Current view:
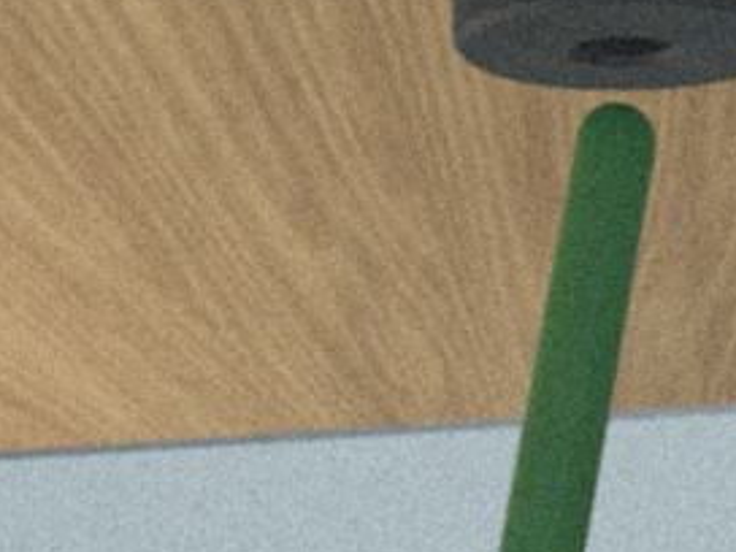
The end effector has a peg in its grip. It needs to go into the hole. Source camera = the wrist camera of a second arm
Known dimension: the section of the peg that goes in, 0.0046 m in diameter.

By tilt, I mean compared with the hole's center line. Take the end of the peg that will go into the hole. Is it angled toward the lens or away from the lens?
Away from the lens
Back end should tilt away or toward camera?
away
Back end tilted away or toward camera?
toward
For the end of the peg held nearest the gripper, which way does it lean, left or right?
left
